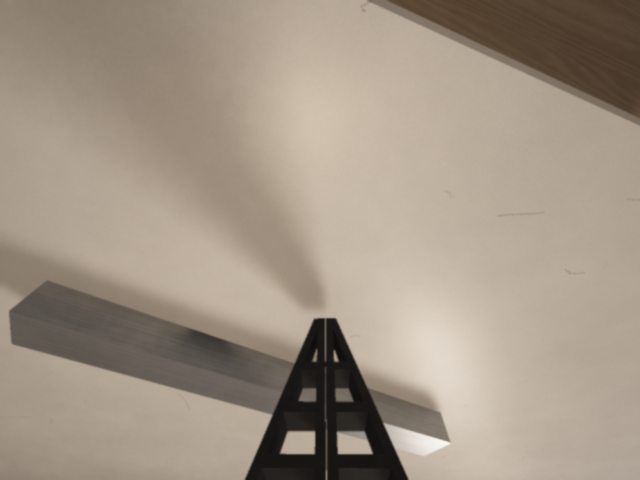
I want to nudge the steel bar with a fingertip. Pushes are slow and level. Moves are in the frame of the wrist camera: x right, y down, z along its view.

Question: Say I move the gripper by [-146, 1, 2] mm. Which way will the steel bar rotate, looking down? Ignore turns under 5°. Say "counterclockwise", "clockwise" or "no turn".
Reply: counterclockwise

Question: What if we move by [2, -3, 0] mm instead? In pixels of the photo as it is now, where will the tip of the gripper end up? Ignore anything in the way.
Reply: [329, 320]

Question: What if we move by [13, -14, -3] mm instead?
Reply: [352, 298]

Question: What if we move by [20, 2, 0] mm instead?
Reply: [366, 330]

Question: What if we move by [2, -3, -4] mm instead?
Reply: [329, 324]
